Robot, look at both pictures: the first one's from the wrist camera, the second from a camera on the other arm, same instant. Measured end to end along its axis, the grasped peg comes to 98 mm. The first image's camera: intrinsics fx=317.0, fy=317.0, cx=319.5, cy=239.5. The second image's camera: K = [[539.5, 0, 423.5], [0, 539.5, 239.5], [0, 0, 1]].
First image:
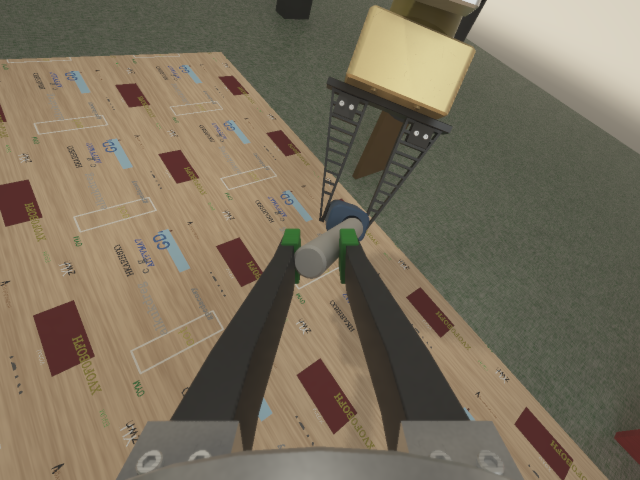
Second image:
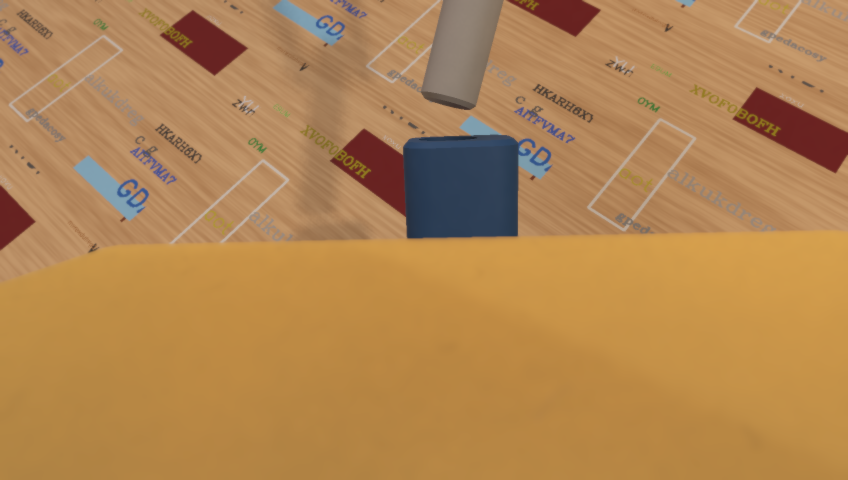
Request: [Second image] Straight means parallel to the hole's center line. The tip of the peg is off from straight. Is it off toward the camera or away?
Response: toward
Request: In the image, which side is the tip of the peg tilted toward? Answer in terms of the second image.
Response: Left
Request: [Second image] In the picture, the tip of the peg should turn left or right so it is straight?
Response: right
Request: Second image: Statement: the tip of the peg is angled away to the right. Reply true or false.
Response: false
